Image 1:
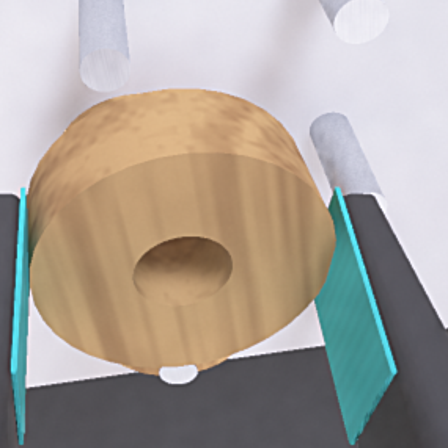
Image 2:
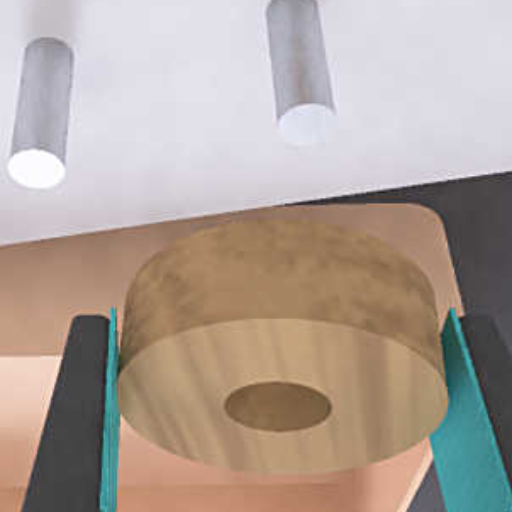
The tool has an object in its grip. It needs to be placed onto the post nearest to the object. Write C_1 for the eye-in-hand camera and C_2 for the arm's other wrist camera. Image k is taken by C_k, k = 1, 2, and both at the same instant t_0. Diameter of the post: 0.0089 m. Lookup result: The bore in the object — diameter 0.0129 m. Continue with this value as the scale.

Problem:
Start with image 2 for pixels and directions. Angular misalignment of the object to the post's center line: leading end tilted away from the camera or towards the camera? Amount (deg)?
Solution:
1 degree away

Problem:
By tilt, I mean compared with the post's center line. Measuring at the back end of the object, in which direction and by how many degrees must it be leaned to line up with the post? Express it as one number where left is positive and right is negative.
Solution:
-4°

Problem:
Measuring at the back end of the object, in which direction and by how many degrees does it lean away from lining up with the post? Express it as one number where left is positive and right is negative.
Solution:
+4°

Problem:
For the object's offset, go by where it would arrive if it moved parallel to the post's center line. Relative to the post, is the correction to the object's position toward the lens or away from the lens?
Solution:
Away from the lens

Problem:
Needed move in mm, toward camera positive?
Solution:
-2 mm
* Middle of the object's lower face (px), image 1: (165,202)
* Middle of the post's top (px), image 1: (105,70)
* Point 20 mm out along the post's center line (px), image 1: (109,139)
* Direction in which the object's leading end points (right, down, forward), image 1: [-0.08, -0.61, 0.79]
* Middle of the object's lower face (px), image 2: (277,314)
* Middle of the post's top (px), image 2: (307,125)
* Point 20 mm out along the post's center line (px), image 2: (321,228)
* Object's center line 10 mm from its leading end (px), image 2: (277,383)
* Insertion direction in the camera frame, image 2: [0.00, -0.81, 0.59]
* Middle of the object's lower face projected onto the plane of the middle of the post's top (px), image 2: (260,124)
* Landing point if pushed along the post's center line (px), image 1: (146,71)
